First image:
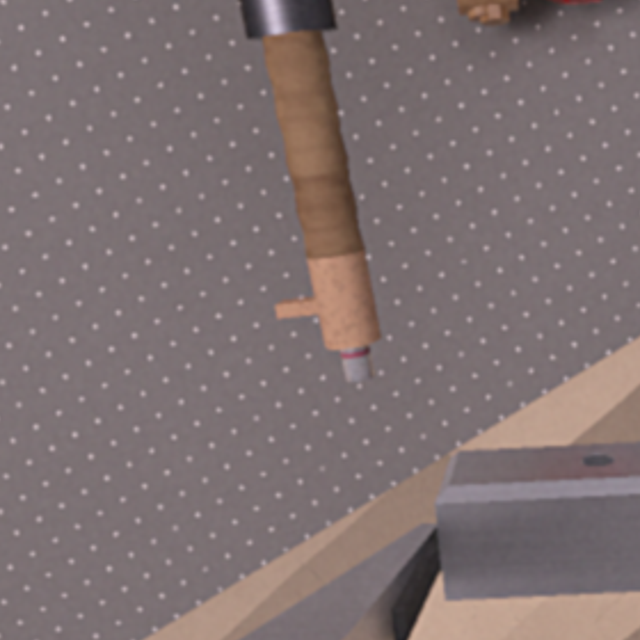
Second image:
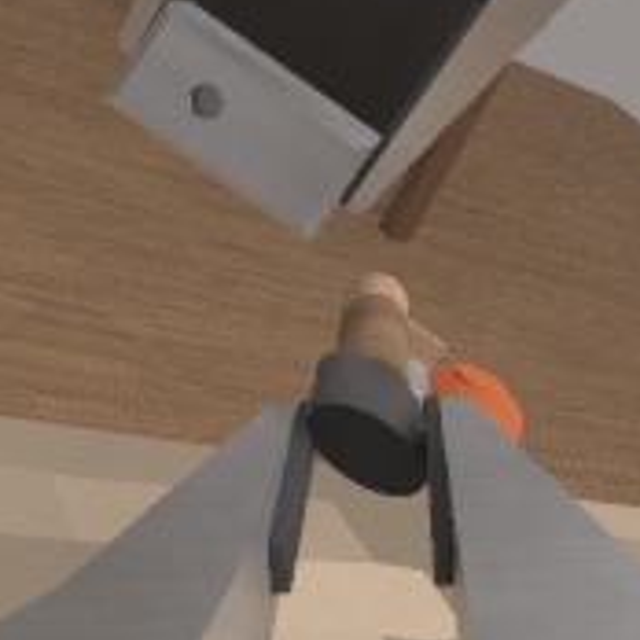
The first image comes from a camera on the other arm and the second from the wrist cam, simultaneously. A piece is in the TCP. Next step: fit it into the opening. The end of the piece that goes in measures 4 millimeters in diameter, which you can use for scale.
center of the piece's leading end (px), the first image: [360, 377]
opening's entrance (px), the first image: [597, 460]
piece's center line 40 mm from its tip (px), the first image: [301, 78]
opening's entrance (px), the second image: [205, 101]
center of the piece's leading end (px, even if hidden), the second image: [376, 295]
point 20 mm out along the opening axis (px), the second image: [172, 109]
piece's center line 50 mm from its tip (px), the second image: [369, 408]
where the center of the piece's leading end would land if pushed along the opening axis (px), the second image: [383, 279]
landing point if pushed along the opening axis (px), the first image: [370, 455]
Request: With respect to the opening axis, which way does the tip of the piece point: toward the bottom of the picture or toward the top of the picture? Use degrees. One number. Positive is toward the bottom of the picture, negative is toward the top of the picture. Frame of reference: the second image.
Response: -1
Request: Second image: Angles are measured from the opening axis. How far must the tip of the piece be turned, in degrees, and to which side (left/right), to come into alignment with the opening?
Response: 4 degrees, right
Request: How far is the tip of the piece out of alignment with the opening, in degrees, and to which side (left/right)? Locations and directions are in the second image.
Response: 4 degrees, left
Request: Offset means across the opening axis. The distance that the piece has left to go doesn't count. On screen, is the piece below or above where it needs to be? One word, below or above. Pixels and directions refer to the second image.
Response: below
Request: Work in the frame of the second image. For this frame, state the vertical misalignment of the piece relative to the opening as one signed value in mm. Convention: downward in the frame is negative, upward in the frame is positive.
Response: -23.6 mm
